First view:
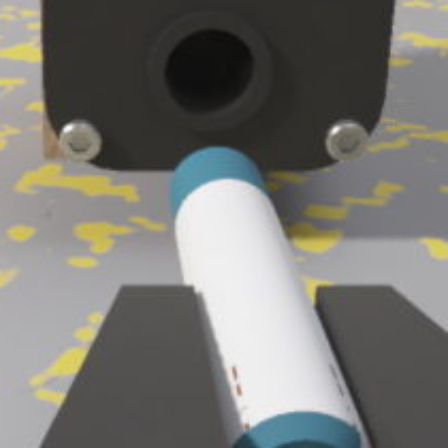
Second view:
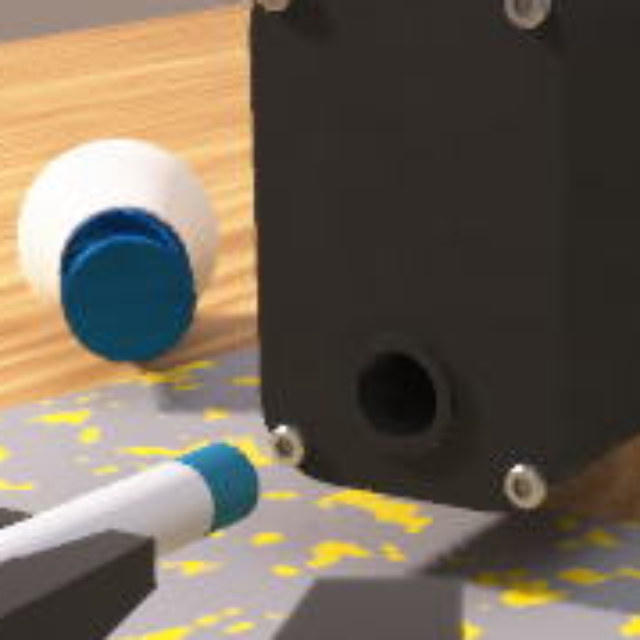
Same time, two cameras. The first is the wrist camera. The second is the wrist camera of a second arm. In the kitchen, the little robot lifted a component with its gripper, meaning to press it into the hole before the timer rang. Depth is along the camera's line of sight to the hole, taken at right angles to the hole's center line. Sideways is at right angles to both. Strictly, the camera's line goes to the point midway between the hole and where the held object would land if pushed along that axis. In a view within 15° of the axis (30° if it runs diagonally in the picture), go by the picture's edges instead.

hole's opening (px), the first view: (210, 73)
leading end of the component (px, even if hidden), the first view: (214, 187)
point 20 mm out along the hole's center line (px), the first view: (223, 118)
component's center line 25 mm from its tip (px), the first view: (240, 276)
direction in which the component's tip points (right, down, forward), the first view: [-0.01, -0.35, 0.94]
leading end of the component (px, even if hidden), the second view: (231, 480)
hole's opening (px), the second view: (396, 395)
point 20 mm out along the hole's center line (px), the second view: (325, 432)
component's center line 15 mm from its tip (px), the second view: (166, 508)
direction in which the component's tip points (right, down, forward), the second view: [0.46, -0.21, 0.86]
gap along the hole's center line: 0.0395 m
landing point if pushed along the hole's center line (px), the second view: (380, 404)
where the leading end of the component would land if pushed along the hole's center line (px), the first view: (191, 84)
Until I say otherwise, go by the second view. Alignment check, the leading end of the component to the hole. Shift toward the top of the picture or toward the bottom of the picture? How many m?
0.0000 m
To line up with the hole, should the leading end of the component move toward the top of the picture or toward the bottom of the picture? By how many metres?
0.0000 m
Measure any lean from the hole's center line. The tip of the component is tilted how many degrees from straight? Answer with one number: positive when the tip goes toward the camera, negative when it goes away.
-2°
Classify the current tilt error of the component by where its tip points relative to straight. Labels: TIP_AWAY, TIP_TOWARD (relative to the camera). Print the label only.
TIP_AWAY
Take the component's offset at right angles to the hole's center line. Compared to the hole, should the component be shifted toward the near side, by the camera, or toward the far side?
Toward the near side, 3.2 mm.
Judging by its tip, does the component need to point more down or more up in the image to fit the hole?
up
